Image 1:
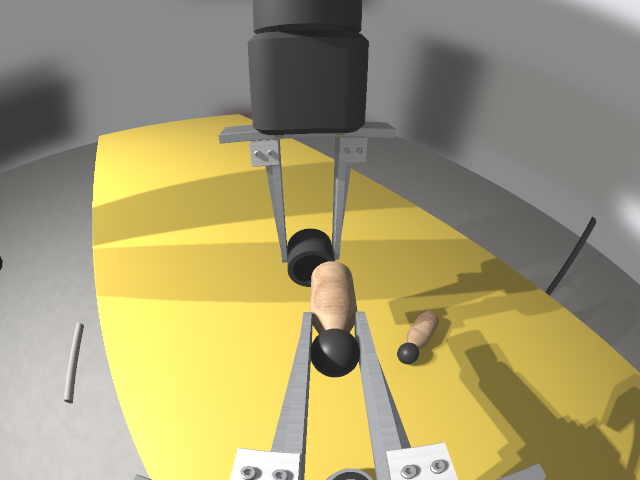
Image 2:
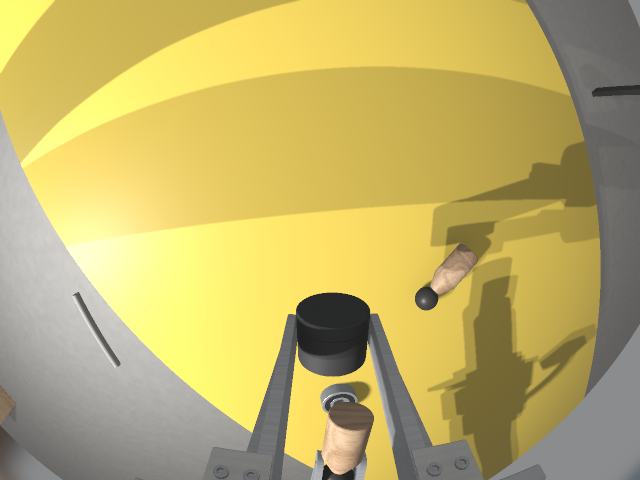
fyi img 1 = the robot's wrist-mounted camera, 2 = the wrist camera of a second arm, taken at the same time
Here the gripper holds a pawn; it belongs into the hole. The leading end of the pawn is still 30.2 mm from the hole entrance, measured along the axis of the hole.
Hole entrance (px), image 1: (312, 269)
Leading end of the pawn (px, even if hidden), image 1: (331, 278)
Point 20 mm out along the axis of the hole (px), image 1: (314, 289)
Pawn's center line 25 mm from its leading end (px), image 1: (333, 303)
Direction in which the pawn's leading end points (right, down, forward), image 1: [0.01, -0.45, 0.89]
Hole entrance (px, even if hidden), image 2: (332, 354)
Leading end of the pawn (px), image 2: (351, 415)
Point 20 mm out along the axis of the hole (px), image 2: (331, 379)
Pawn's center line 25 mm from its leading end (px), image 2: (344, 443)
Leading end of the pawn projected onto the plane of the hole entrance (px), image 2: (355, 377)
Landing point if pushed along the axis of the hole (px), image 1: (326, 248)
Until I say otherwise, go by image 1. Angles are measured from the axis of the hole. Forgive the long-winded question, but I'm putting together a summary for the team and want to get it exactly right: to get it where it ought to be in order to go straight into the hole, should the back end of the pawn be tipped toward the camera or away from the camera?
Away
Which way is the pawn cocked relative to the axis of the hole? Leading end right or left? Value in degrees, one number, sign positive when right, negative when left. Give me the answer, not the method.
4.9
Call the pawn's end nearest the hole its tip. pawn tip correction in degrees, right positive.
-4.9
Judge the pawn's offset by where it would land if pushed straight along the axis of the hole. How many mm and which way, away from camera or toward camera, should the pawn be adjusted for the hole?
18.1 mm away from the camera.
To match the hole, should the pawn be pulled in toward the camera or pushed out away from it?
Pushed out
